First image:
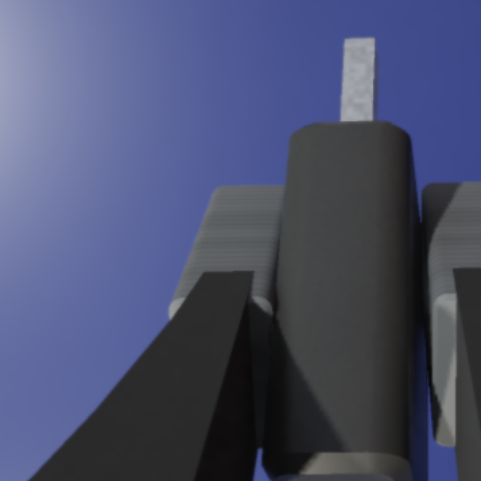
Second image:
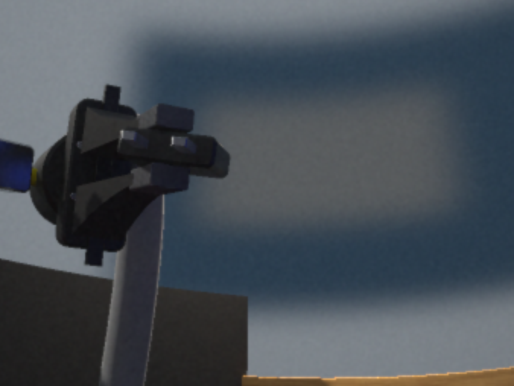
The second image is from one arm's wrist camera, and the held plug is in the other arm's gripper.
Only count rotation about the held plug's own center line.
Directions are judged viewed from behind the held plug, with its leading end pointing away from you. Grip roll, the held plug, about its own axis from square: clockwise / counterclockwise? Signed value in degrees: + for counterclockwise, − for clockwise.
4
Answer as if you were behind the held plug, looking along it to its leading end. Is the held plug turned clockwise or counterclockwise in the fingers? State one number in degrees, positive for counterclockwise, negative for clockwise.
4
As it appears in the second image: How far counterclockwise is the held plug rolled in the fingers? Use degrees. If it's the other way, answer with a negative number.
-4
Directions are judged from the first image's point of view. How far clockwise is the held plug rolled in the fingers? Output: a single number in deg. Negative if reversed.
-4
